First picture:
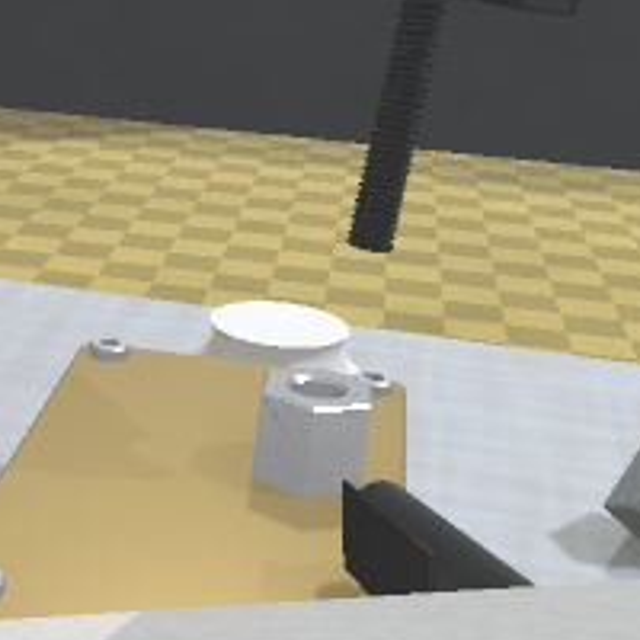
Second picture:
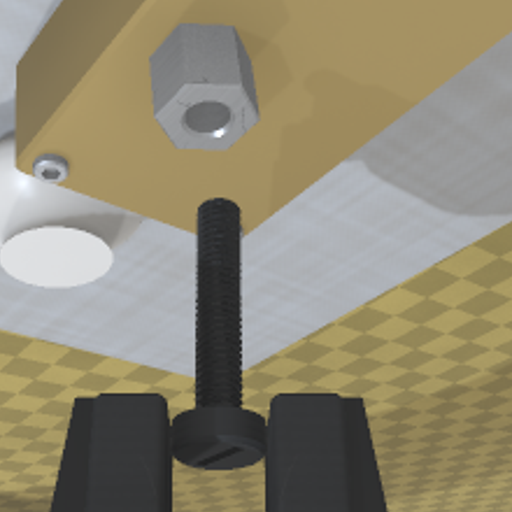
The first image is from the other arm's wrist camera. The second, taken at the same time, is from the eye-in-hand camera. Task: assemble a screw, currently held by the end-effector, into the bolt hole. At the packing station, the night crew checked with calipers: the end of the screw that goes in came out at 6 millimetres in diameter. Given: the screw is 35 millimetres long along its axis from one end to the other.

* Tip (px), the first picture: [369, 246]
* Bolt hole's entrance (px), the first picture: [317, 386]
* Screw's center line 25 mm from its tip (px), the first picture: [413, 45]
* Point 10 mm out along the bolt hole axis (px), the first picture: [326, 315]
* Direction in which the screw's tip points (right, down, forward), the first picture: [-0.15, 0.94, 0.31]
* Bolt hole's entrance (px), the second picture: [207, 120]
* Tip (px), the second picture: [218, 210]
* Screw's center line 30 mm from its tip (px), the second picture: [218, 416]
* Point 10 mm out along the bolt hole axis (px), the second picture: [214, 172]
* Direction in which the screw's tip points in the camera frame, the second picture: [0.00, -0.90, 0.44]
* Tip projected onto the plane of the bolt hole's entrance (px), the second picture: [204, 91]
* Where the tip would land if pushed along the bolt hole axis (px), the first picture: [347, 403]
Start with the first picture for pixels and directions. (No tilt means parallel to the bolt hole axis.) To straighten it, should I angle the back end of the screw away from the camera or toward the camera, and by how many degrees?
Toward the camera, 3 degrees
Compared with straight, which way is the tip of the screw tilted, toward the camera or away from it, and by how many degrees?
Toward the camera, 3°
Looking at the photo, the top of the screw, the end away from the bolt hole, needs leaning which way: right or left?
left
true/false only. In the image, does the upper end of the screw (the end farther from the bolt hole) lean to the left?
false
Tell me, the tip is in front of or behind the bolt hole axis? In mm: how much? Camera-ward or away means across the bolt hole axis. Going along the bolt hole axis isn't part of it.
In front, 4.6 mm
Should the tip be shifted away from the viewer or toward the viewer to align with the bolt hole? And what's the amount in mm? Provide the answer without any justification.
Away, 4.6 mm
